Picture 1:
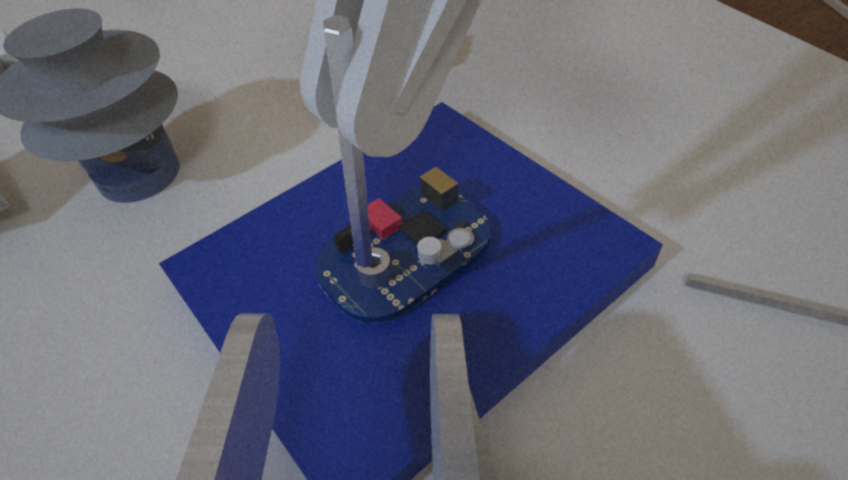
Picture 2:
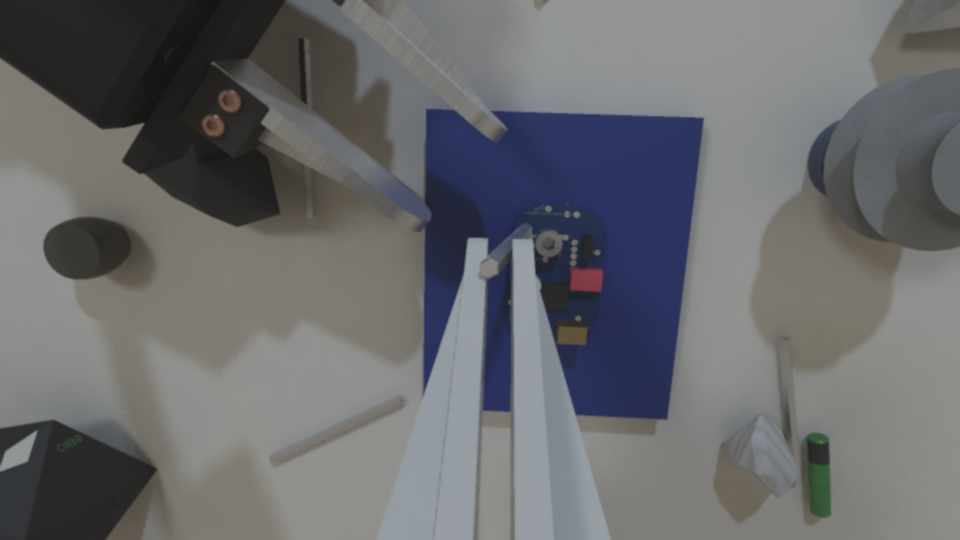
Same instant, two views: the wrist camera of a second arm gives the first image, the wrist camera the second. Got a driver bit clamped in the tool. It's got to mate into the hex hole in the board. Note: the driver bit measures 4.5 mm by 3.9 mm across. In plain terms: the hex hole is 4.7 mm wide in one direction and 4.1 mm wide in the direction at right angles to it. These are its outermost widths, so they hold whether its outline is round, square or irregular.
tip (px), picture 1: (364, 260)
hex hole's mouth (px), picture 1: (372, 260)
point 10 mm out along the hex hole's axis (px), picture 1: (367, 236)
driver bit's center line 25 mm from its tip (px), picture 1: (356, 196)
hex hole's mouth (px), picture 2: (548, 244)
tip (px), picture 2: (526, 229)
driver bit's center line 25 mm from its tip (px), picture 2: (515, 240)
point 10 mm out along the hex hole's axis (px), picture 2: (551, 249)
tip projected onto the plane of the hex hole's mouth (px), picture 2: (524, 223)
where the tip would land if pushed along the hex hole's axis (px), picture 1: (371, 295)
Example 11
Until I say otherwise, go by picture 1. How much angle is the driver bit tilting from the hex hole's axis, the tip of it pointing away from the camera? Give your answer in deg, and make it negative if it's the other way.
9
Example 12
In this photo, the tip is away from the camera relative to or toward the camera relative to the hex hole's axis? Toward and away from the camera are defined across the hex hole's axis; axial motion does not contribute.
toward
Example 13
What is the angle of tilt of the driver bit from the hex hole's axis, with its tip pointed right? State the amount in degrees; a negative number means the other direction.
-3
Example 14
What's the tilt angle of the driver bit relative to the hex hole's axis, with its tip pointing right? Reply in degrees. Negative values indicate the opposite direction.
-3
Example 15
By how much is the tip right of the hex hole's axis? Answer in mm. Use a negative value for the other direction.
-2.1
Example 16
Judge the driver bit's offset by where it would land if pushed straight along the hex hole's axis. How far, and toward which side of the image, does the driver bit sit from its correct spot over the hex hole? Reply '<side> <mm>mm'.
left 2.1mm
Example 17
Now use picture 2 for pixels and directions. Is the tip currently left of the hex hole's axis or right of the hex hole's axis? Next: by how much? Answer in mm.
8.7 mm left
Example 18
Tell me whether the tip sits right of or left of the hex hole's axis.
left
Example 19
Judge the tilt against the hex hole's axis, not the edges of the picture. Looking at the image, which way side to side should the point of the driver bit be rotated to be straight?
Left
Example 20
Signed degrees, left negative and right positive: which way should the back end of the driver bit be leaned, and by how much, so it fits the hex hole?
+9°
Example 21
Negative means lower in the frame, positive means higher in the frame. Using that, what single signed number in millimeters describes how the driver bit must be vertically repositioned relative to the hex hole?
-7.2 mm
